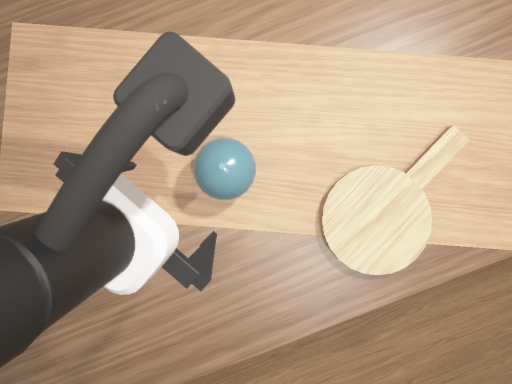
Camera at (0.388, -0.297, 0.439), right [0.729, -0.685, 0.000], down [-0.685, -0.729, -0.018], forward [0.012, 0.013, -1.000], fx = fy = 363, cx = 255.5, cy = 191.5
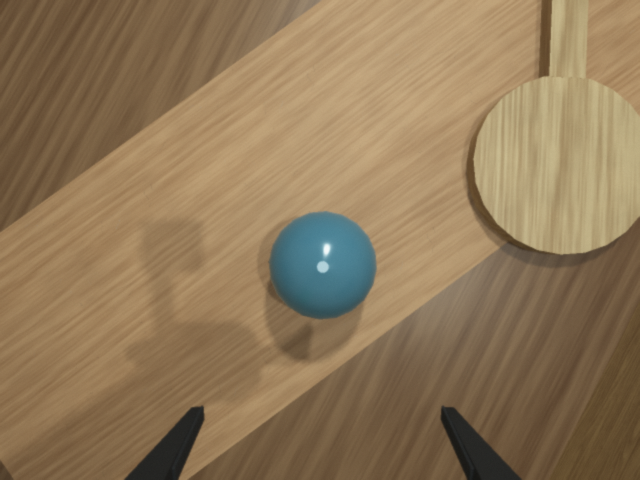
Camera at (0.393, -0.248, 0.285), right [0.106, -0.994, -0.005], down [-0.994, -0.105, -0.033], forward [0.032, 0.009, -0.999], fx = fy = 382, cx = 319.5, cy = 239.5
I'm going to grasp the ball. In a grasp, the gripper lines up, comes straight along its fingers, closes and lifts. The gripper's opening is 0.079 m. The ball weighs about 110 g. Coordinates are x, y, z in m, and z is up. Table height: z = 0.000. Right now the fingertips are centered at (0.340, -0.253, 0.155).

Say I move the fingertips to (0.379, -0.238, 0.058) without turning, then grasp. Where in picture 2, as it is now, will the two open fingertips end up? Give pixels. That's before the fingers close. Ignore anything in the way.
(235, 275) and (369, 275)

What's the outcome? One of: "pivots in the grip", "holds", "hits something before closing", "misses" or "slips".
slips
